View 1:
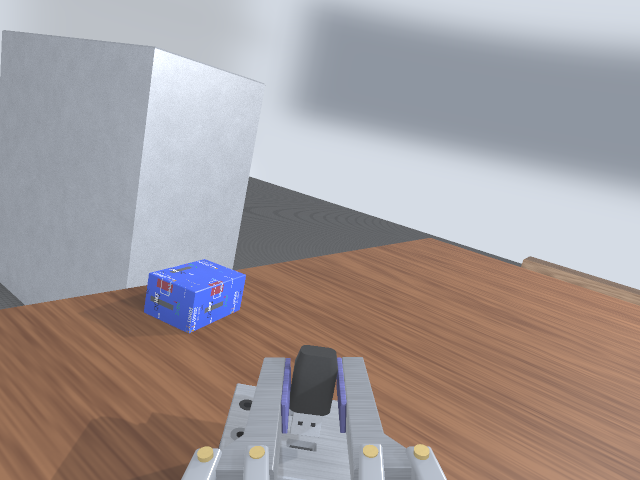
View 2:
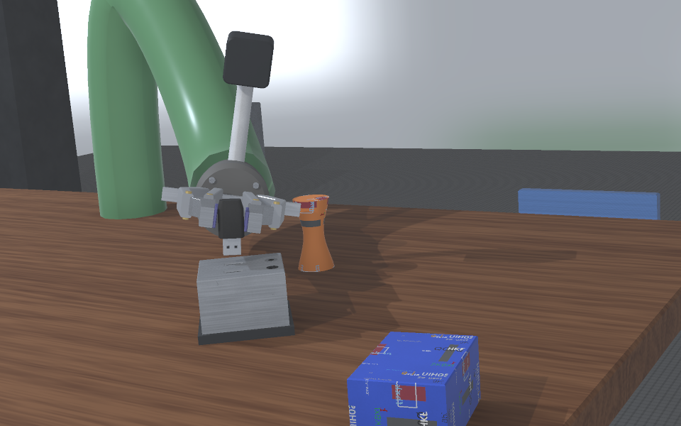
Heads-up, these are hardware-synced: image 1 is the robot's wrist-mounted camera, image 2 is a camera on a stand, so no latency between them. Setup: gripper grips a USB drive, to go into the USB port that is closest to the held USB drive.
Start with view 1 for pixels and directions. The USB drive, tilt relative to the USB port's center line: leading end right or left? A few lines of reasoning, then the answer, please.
Leading end at [304, 432]
30 mm back along its center line: [315, 368]
If it were straight, that would be at [319, 368]
The difference has a component of 4.1 px left
At about 2.51 px/mm, that's 4.1 / 2.51 = 1.6 mm
Its rear end leans asin(1.6 / 30) = 3° that way, so its leading end points right
Answer: Right
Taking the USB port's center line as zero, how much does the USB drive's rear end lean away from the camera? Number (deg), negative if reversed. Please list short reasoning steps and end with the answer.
If it were straight, the USB drive would be seen about 53° from end-on
It's seen about 53° from end-on
Its rear end leans 53 - 53 = 0°
Answer: 0
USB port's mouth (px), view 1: [301, 444]
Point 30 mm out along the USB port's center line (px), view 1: [316, 382]
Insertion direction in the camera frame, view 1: [-0.21, 0.95, 0.23]
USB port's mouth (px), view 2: [233, 263]
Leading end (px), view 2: [232, 254]
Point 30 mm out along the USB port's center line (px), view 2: [228, 220]
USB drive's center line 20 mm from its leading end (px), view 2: [231, 225]
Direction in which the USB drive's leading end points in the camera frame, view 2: [0.02, 0.98, 0.20]
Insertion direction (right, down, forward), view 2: [0.07, 0.98, 0.20]
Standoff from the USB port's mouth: 6.3 mm
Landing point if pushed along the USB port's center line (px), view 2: [233, 263]
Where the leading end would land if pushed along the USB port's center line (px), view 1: [301, 445]
